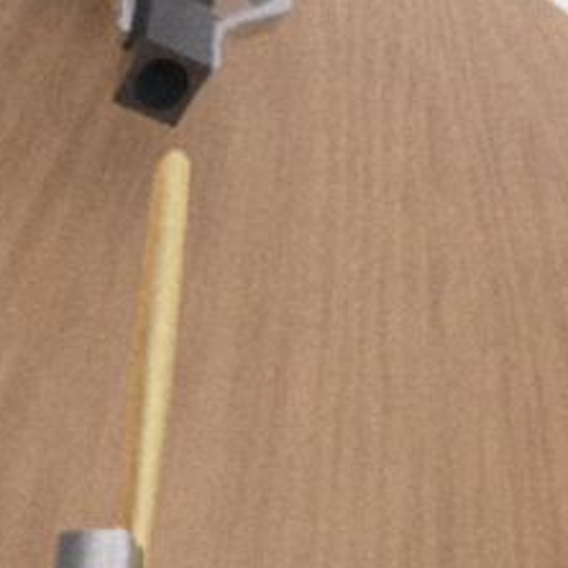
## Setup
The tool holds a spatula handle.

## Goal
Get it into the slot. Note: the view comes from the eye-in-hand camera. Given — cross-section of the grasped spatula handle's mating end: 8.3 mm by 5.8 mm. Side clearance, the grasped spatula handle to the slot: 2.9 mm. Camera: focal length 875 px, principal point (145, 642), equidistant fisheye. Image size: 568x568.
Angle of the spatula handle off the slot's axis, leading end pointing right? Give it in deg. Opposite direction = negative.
+0.9
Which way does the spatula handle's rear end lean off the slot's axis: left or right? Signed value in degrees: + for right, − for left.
-0.9
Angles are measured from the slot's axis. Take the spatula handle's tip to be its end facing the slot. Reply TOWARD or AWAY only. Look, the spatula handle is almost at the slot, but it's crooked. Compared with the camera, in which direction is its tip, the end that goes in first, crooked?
TOWARD
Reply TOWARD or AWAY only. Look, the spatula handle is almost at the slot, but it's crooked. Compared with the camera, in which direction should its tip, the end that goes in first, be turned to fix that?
AWAY
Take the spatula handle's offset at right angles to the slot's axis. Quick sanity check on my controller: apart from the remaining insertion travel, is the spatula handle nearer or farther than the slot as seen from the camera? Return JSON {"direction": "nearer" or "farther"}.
{"direction": "farther"}
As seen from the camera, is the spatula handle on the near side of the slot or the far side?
far
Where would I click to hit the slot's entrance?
(161, 84)
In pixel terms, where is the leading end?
(173, 159)
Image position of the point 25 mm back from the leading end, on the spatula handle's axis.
(165, 236)
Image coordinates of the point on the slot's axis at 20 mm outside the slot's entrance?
(156, 127)
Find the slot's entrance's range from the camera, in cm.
20.7 cm
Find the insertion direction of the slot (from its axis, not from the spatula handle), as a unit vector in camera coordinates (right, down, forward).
[0.06, -0.90, 0.43]
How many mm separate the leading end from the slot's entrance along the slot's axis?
29.6 mm
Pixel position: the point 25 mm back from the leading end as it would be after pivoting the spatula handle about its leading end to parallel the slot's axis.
(168, 232)
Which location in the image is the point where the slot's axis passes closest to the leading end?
(154, 151)
